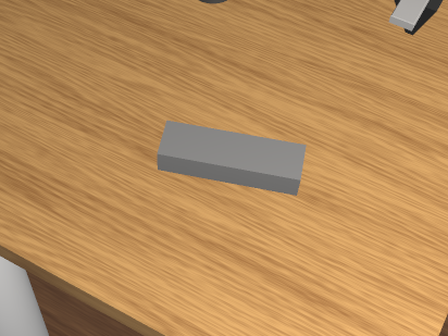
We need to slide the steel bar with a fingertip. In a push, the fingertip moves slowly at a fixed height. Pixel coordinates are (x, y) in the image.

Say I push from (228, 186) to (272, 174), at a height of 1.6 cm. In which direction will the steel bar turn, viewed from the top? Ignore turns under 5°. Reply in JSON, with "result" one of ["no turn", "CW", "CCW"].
{"result": "CCW"}
